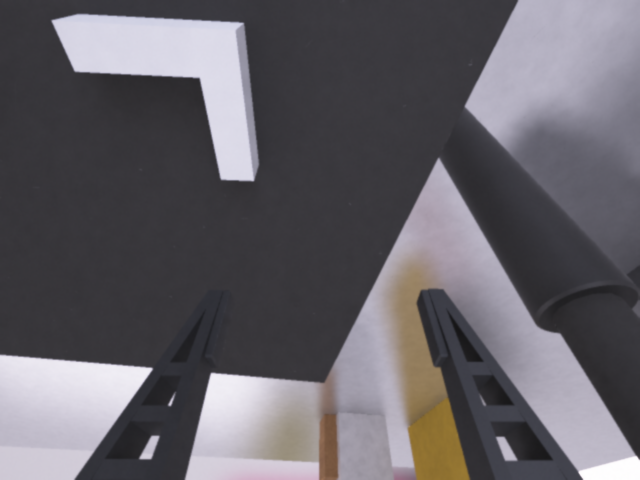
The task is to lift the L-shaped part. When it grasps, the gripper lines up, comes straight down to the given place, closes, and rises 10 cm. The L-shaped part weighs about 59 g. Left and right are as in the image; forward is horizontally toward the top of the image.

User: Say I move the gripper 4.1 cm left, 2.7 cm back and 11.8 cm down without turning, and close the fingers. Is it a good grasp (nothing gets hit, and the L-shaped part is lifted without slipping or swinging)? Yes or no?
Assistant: No
